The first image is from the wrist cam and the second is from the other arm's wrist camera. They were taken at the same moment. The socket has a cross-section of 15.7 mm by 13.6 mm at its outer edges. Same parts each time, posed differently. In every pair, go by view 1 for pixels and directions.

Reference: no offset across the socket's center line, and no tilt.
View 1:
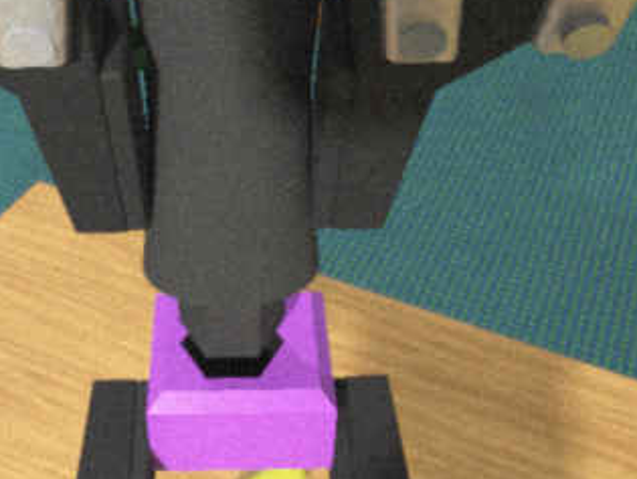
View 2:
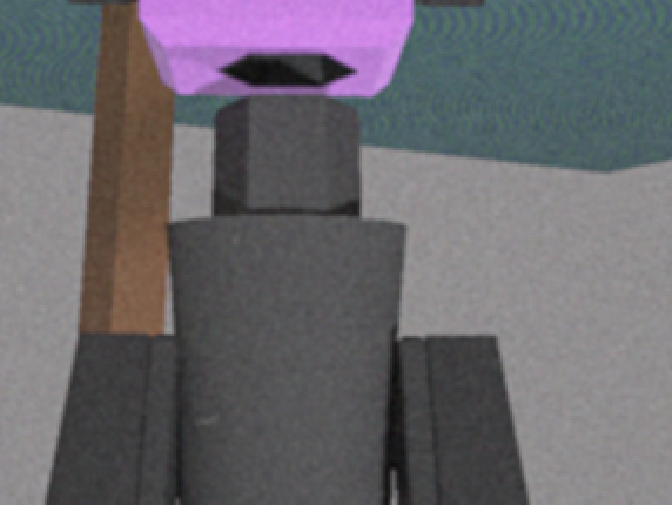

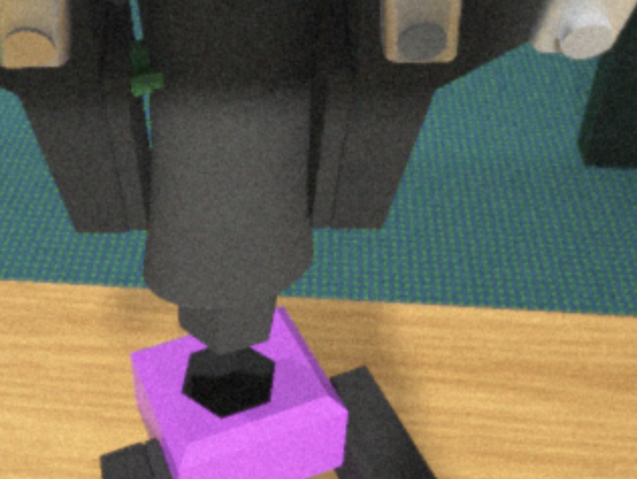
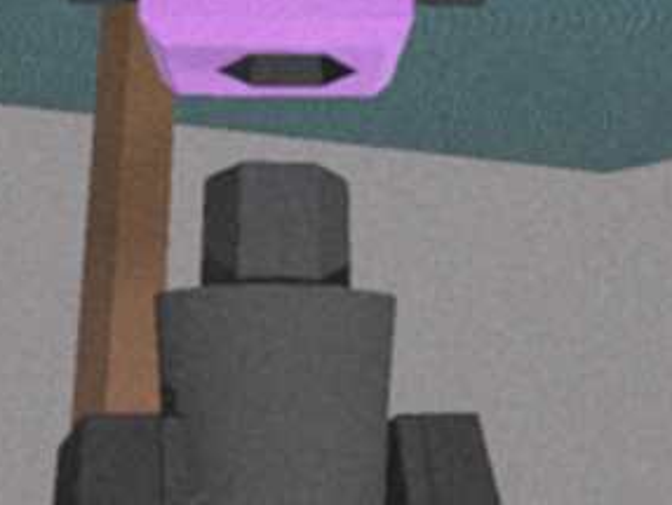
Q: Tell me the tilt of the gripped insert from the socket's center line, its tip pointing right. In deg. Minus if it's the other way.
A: -1
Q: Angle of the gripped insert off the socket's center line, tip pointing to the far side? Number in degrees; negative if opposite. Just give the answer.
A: 4
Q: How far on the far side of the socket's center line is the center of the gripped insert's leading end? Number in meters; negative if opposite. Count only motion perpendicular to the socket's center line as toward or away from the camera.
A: 0.0027
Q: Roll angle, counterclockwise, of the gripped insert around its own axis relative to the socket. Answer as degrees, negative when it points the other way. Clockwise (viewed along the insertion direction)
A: -2
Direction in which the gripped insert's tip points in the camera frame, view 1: [-0.02, 0.74, 0.67]

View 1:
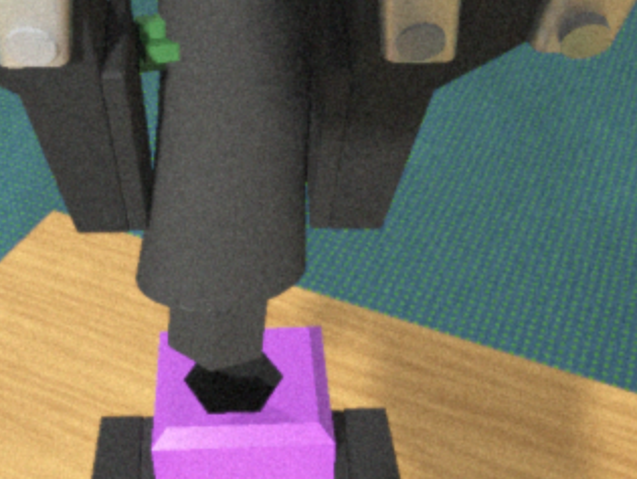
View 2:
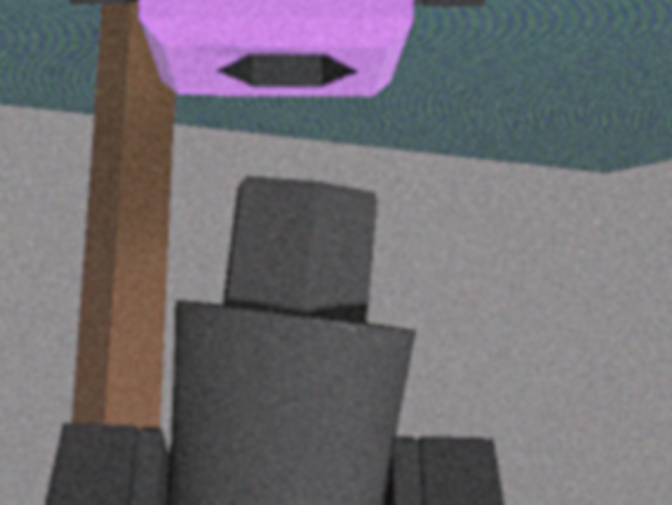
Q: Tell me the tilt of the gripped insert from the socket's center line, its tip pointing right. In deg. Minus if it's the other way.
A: -6
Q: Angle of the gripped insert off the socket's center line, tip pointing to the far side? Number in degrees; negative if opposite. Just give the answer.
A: -4
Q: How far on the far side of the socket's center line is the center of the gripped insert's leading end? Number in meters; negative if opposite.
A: -0.0027
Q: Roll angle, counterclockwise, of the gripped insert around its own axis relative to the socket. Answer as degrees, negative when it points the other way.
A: 23
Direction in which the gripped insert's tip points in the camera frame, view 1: [-0.08, 0.84, 0.54]

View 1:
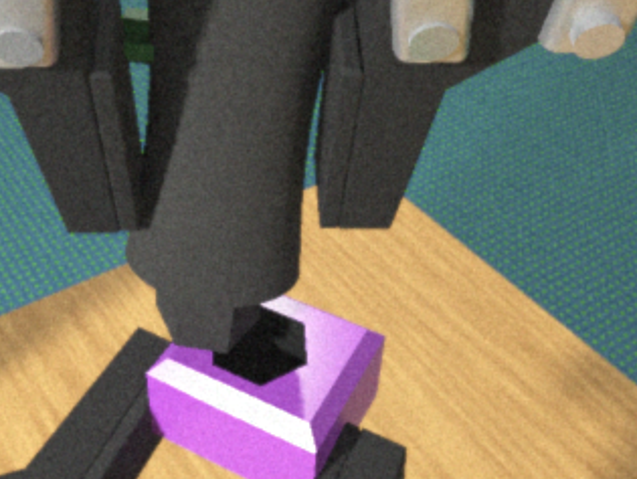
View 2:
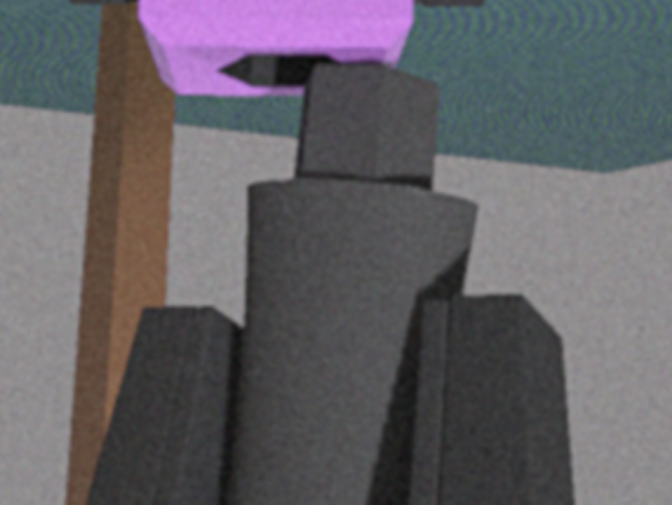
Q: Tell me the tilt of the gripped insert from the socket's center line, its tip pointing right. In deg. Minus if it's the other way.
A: -6
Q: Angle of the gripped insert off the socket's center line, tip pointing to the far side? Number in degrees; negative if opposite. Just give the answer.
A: 4
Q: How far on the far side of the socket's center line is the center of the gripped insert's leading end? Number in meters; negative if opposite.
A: 0.0045
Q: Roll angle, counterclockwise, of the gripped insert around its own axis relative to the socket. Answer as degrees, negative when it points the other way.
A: 24
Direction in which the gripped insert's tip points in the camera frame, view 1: [-0.10, 0.74, 0.67]

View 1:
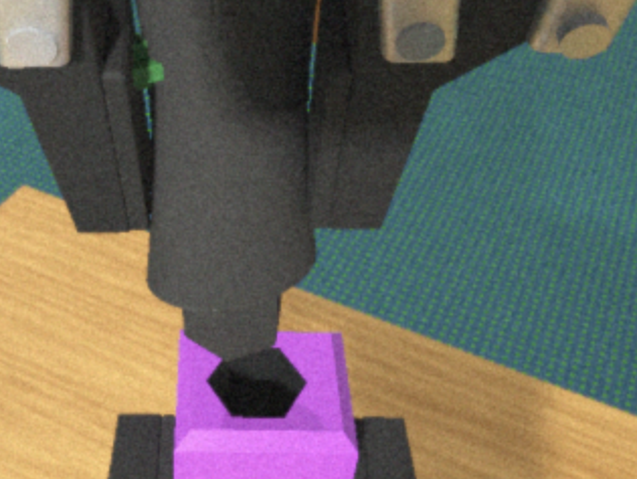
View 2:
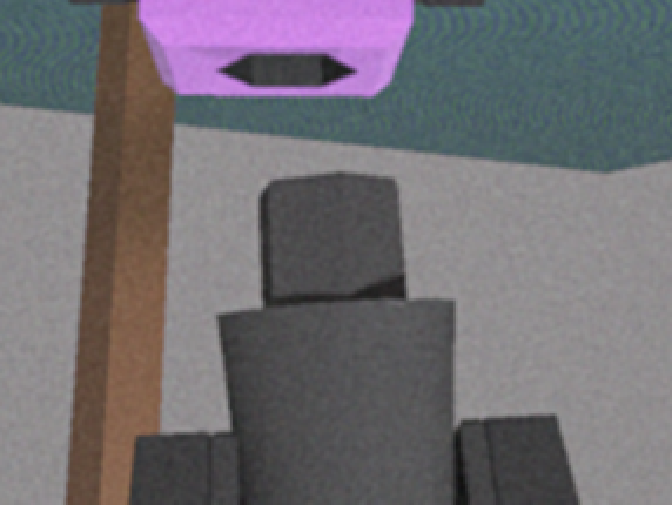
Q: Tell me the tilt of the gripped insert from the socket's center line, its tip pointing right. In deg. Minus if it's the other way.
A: 3
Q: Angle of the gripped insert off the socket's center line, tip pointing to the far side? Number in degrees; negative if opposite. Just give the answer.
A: 0
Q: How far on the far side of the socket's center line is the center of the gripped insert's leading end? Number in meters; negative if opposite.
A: 0.0007
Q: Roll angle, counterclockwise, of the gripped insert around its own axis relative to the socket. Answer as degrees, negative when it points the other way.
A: 21
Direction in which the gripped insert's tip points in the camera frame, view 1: [0.00, 0.78, 0.63]
